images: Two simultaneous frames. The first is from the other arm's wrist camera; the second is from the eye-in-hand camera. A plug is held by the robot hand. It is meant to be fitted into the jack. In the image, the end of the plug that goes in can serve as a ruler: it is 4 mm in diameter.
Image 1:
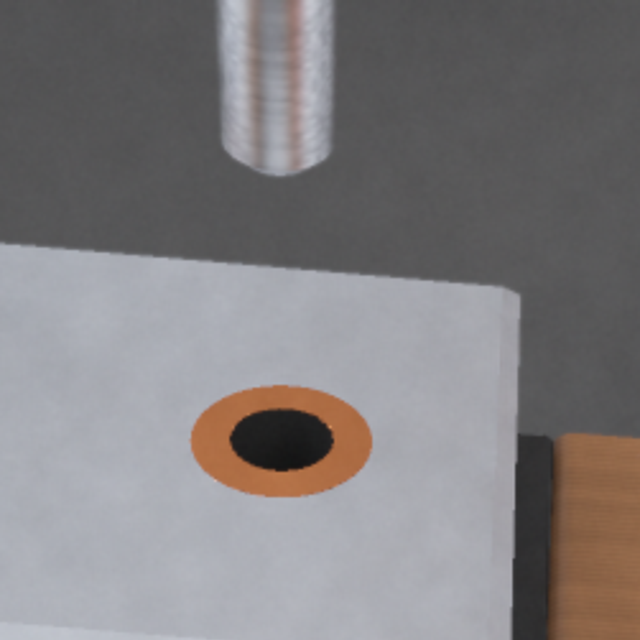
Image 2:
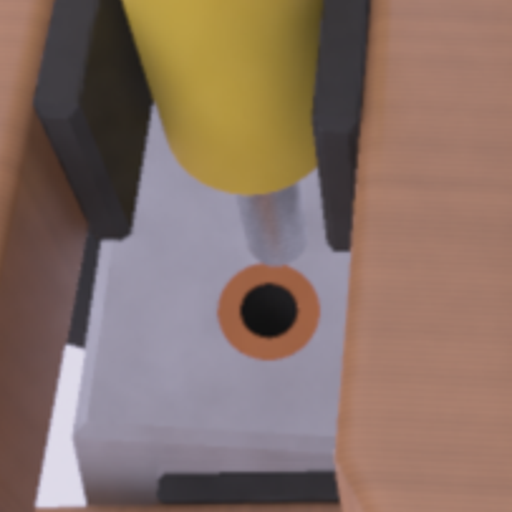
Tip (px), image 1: (279, 151)
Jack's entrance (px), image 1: (282, 439)
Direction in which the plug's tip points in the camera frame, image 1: [-0.08, 0.62, 0.78]
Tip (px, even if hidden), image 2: (277, 240)
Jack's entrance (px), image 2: (269, 310)
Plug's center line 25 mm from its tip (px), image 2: (241, 49)
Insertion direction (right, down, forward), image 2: [-0.14, 0.54, 0.83]
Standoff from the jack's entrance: 12.7 mm
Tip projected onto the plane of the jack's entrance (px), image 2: (268, 310)
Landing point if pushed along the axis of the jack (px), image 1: (281, 440)
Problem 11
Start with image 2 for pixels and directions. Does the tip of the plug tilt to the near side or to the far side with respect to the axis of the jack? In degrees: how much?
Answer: Far side, 1°
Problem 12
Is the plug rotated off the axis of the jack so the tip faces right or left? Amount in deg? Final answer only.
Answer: Right, 7°
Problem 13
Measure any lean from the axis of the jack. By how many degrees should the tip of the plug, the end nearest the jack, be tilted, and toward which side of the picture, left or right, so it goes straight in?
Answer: 7° to the left
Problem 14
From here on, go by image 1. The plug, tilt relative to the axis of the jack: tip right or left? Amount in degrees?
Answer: 0°
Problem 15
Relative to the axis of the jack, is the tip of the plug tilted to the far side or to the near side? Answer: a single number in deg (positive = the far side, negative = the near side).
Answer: 7
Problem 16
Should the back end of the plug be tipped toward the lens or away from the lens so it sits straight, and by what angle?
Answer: Away from the lens, 7°
